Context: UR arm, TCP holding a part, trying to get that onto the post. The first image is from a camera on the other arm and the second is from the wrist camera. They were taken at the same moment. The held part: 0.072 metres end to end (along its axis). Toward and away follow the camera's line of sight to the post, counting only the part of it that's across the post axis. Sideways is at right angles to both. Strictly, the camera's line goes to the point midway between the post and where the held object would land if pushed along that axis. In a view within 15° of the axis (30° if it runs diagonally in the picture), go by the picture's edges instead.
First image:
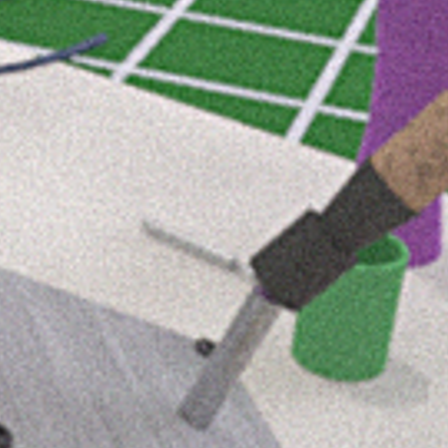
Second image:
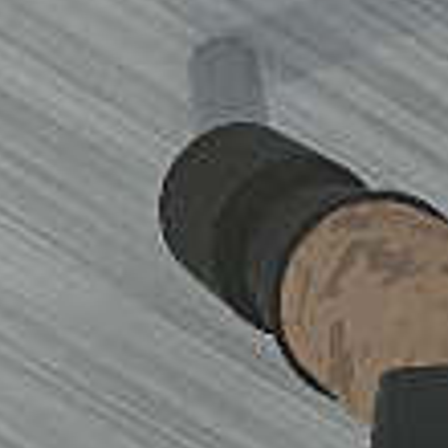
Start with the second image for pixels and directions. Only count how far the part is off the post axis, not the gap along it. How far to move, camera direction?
1 mm toward the camera.

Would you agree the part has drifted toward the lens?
No

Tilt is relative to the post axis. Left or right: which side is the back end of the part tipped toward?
Right

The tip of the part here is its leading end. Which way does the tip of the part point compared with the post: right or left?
Left

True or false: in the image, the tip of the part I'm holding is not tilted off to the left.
False

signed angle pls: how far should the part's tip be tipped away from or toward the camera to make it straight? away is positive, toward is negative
-7°

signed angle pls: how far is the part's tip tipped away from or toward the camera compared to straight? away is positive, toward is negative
+7°

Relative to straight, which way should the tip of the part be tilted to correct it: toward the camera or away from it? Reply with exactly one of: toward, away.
toward
